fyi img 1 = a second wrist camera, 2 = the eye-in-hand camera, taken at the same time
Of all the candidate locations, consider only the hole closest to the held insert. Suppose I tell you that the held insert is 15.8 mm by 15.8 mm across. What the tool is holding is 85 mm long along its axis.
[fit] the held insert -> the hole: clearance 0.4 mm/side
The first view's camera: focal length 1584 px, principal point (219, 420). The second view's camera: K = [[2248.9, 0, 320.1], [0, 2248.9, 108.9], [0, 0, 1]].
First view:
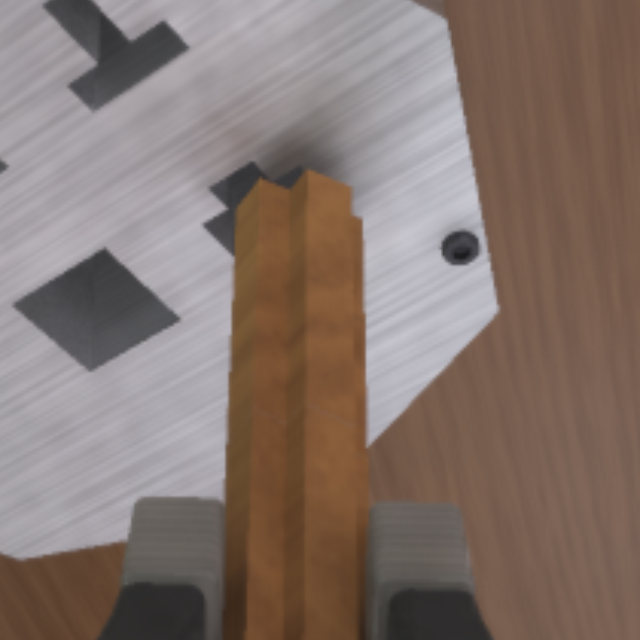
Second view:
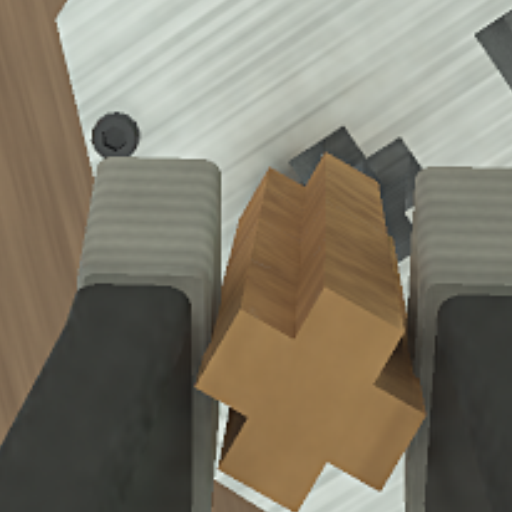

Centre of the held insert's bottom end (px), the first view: (299, 213)
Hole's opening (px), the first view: (266, 212)
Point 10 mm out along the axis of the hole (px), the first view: (268, 260)
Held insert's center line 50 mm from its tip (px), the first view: (296, 529)
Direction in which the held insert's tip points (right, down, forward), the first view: [0.04, -0.81, 0.58]
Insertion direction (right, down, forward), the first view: [-0.02, -0.73, 0.68]
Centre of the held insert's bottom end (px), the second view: (316, 228)
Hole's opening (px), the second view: (357, 203)
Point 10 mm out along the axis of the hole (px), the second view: (353, 227)
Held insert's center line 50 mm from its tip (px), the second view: (313, 312)
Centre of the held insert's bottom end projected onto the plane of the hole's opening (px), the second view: (317, 220)
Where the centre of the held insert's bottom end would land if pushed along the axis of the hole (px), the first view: (298, 199)
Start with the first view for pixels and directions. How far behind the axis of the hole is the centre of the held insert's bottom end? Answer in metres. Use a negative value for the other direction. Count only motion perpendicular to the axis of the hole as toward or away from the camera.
-0.0019
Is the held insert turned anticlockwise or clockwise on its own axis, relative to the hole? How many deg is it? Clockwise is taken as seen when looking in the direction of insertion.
Anticlockwise, 26°
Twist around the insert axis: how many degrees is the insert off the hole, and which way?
26°, counterclockwise
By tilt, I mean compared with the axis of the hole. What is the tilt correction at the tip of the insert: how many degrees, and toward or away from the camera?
7° away from the camera
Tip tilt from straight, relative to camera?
7° toward the camera.
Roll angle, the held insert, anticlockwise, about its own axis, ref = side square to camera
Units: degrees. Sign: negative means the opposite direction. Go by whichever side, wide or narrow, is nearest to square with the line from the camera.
-29
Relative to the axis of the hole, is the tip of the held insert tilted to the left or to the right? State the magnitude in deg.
Right, 4°
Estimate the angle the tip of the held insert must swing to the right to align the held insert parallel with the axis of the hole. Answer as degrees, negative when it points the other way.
-4
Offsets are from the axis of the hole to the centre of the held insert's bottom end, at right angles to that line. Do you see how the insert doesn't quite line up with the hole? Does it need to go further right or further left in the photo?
It needs to go further left.
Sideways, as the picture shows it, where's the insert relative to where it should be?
Too far right
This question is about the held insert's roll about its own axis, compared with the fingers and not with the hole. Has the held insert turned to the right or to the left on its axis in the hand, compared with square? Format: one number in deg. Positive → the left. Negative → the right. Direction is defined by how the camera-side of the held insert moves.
-28
